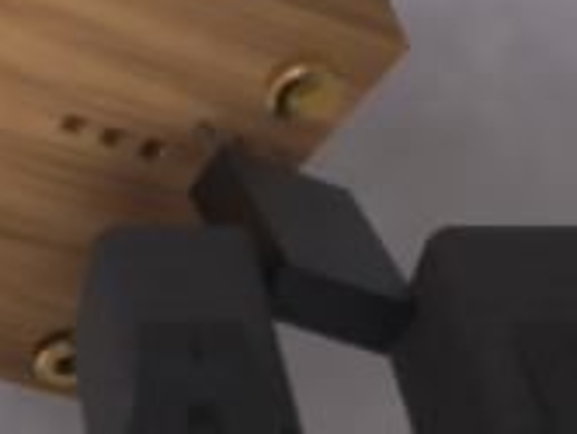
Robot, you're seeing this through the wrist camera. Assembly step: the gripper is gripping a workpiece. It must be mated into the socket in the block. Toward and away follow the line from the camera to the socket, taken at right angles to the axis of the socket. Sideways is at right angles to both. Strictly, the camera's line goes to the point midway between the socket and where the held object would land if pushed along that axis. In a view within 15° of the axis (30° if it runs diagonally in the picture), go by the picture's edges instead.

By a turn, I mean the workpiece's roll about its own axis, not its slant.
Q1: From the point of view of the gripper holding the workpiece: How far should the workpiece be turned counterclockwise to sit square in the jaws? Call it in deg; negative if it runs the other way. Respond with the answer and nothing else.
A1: +25

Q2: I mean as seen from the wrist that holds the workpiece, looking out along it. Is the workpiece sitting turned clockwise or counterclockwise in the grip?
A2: clockwise
